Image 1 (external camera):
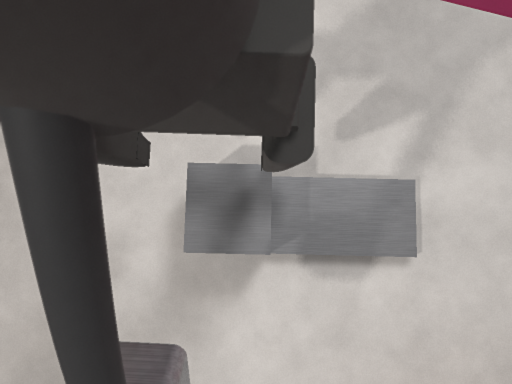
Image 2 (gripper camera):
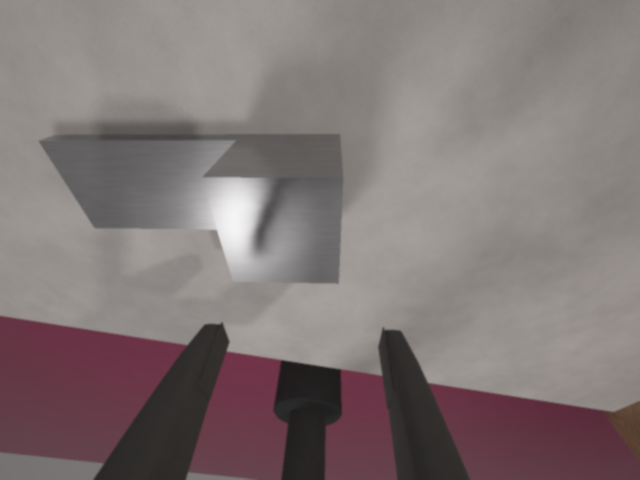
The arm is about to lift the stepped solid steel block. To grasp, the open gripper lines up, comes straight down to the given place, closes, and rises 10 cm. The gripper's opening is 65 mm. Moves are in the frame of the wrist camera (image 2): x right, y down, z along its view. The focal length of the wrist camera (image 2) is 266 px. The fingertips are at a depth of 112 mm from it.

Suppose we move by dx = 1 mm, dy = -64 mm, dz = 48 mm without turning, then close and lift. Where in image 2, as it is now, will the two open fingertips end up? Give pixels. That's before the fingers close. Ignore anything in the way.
(256, 199) and (363, 201)

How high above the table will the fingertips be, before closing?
14 mm

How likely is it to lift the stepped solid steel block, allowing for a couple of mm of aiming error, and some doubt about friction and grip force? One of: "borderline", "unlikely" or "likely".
unlikely

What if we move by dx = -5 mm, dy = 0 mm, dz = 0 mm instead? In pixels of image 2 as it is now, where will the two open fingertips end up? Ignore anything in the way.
(215, 332) and (368, 337)

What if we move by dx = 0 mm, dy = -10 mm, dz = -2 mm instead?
(224, 310) and (381, 315)
